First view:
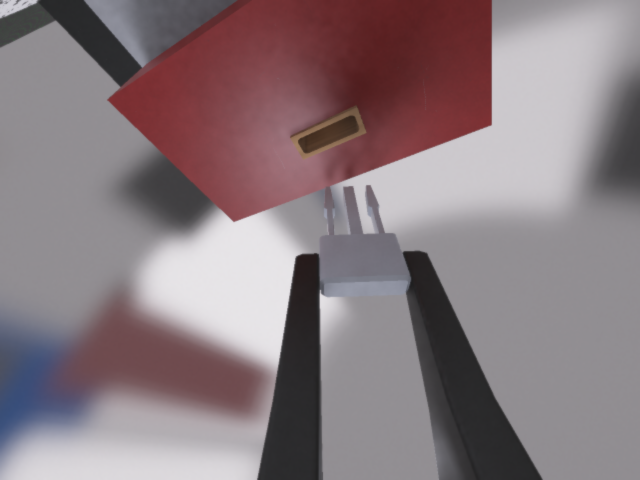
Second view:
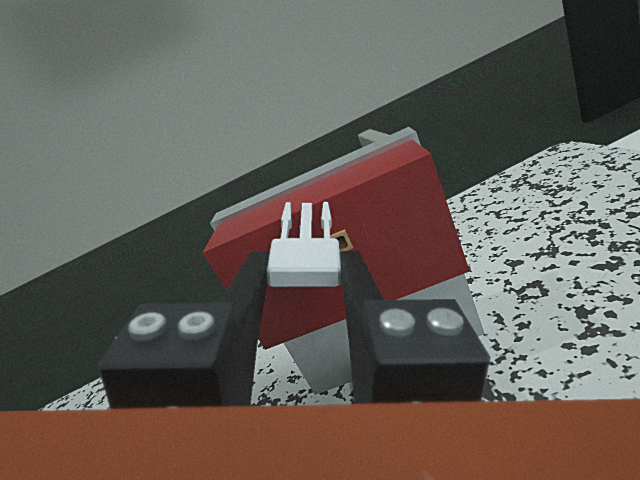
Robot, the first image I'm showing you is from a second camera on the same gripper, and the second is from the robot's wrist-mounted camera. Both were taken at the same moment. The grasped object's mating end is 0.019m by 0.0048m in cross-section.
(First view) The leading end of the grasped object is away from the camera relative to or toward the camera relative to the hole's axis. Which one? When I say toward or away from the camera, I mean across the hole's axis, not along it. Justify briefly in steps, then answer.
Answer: The first view: leading end at [347, 191], hole at [328, 135]
The second view: leading end at [307, 207], hole at [324, 249]
Let g be the gap along the axis, d the offset away from the first view's camera, and s the offset to the right in the first view
s ≈ 5.4 mm
In the first view it looks 20.2 mm out along the axis: 0.49 g + 0.87 d - 0.05 s = 20.2
In the second view it looks -17.8 mm out along the axis: 0.44 g - 0.9 d + 0.01 s = -17.8
Solving: g = 3.5 mm, d = 21.6 mm
Final answer: away

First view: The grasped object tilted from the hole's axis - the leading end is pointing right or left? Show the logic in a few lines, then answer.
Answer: Leading end at [347, 191]
30 mm back along its center line: [357, 244]
If it were straight, that would be at [354, 253]
The difference has a component of 3.2 px right
At about 3.3 px/mm, that's 3.2 / 3.3 = 1.0 mm
Its tail end leans asin(1.0 / 30) = 2° that way, so its leading end points left
Final answer: left

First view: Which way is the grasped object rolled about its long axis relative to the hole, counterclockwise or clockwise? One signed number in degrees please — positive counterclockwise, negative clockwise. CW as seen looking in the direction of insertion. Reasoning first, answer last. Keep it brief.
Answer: Across its leading end, its midline runs from [325, 191] to [370, 190]
Matched to the hole, that would run from [327, 199] to [369, 182]
So it's rolled about 24° clockwise
Final answer: -24

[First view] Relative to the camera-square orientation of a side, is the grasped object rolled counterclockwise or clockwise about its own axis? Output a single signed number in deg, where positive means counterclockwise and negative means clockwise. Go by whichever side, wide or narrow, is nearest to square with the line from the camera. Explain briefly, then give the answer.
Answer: Across its leading end, its midline runs from [325, 191] to [370, 190]
Square to the camera, that would run from [325, 195] to [370, 186]
So it's rolled about 11° clockwise
Final answer: -11

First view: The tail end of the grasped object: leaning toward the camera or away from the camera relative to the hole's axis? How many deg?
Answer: toward, 8°

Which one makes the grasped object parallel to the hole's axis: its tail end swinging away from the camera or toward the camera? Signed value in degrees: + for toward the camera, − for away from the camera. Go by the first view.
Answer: -8

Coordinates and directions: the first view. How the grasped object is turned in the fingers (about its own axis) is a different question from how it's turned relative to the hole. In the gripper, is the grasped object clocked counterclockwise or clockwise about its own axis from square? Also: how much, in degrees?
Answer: 0°
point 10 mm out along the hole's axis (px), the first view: [328, 152]
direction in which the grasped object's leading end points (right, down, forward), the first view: [-0.02, -0.67, 0.75]
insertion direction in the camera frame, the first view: [-0.01, -0.77, 0.64]
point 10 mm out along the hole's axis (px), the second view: [325, 260]
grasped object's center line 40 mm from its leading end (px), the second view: [304, 265]
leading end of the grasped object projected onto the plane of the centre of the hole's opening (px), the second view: [307, 204]
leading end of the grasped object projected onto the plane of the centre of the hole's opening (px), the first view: [347, 185]

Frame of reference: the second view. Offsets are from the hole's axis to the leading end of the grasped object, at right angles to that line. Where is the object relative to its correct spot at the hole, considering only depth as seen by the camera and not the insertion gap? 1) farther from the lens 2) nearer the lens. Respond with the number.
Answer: 2

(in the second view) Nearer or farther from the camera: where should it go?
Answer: farther

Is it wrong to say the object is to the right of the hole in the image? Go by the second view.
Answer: Yes

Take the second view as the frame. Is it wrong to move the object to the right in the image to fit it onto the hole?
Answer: No
